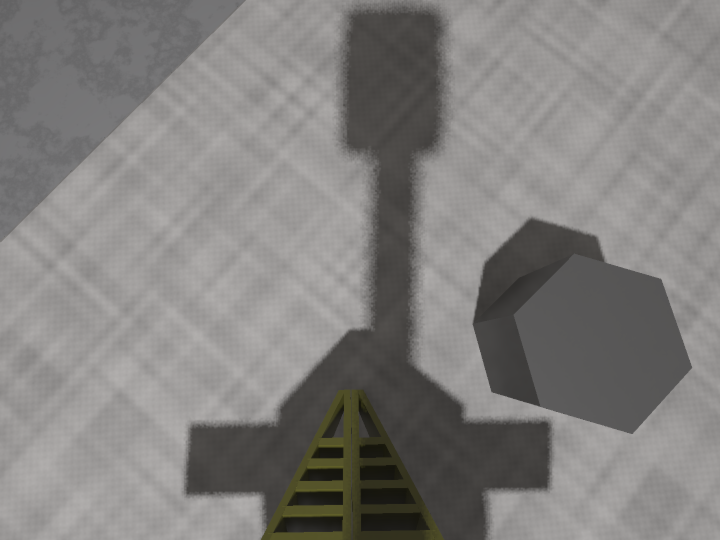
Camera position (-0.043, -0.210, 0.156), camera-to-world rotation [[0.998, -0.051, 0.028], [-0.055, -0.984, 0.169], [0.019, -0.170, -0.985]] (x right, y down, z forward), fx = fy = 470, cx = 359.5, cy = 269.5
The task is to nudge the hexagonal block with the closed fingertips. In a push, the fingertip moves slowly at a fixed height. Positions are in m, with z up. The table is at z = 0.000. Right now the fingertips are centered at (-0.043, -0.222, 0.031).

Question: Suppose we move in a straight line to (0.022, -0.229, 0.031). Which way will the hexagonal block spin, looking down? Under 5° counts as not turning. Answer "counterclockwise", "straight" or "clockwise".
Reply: counterclockwise

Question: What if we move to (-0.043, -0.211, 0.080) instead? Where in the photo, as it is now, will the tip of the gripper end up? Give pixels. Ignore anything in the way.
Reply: (347, 358)

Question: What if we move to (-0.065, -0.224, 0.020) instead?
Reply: (274, 407)
